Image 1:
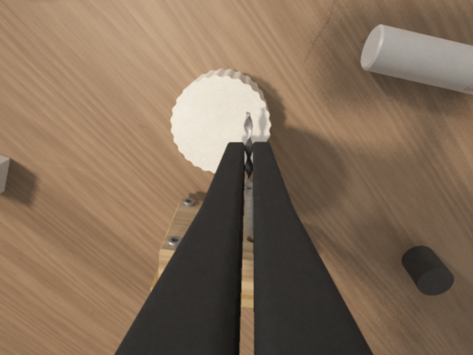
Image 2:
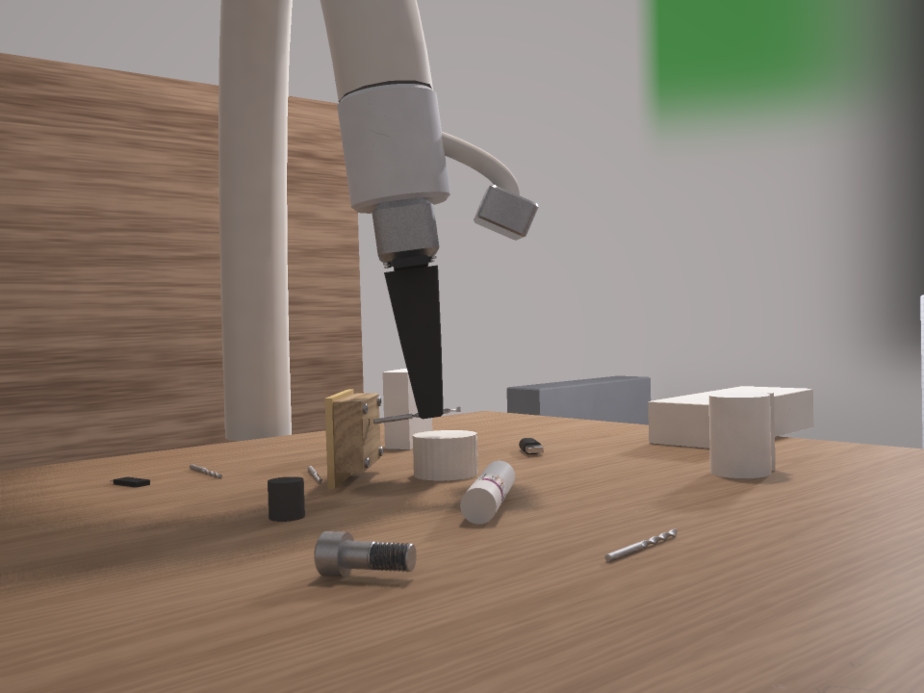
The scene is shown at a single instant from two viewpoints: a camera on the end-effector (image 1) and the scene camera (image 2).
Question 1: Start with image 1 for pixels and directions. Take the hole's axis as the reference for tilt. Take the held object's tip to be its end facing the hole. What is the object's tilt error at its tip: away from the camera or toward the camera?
The tip is off by 7° away from the camera.
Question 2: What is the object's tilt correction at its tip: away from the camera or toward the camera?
The tip needs 7° toward the camera.
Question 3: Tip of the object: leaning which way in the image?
Right
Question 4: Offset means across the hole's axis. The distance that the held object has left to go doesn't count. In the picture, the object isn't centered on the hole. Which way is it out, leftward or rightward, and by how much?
Leftward, 1.4 mm
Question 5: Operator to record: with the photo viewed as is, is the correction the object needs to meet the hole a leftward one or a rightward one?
Rightward
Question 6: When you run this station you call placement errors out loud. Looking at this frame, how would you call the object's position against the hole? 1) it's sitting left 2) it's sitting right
1
